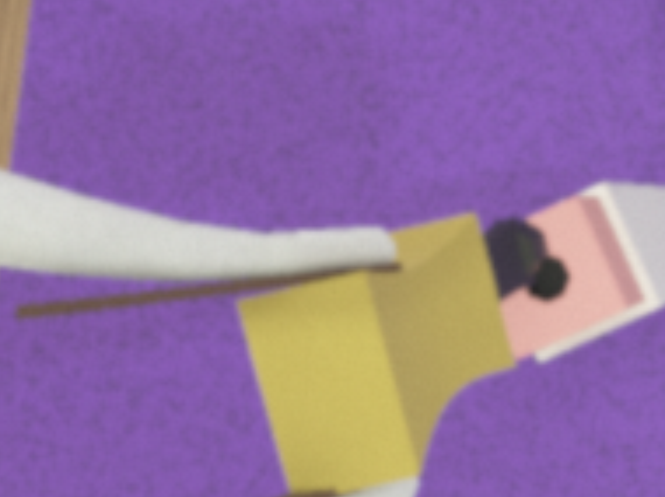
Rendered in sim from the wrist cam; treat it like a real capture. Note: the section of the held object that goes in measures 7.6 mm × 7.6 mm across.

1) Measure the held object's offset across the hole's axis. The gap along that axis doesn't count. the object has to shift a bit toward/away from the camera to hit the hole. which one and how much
away, 2.8 mm
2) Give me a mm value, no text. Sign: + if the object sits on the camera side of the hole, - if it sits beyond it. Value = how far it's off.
2.8
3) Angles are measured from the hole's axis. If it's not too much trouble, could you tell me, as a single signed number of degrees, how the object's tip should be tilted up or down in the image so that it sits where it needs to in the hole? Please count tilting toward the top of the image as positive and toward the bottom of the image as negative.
-8.0°
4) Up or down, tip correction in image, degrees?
Down 8.0°
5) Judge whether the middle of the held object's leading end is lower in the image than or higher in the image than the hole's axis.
higher
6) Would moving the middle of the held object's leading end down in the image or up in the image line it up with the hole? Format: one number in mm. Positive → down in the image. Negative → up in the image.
+5.6
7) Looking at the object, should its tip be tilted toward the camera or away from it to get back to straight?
toward
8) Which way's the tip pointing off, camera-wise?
Away from the camera.
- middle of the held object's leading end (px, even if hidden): [522, 246]
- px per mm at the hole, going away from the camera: 5.9
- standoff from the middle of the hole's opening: 20.1 mm
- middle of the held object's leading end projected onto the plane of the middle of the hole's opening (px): [557, 242]
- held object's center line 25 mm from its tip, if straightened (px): [468, 252]
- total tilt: 8.3°
